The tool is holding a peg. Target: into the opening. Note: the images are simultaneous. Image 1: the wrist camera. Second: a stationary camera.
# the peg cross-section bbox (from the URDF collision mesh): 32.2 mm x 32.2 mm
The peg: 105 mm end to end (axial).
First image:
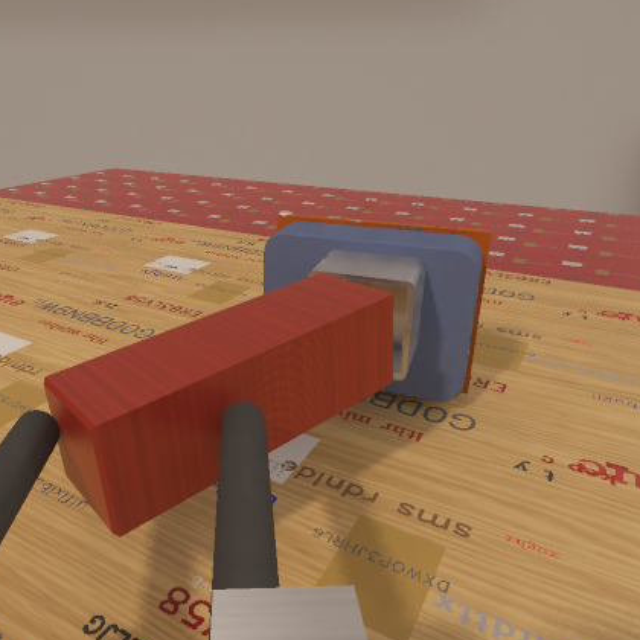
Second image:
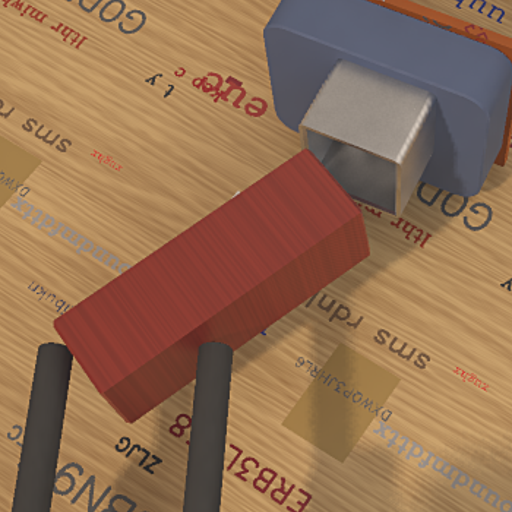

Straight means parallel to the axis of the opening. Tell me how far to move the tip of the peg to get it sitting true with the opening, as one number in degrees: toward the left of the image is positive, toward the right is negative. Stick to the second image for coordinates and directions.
26°

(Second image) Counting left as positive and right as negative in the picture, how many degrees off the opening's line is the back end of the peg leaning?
26°

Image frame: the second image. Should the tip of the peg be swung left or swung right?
It should be swung left.

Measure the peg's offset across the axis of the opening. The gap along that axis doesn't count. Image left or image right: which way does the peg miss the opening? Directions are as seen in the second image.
Image right

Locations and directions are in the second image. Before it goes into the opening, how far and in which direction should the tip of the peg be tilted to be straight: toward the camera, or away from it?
13° away from the camera

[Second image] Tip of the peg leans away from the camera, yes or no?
No

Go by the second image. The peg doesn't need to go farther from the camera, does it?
Yes, it does.

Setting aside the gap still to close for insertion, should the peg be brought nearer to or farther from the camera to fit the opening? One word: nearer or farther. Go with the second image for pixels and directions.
farther
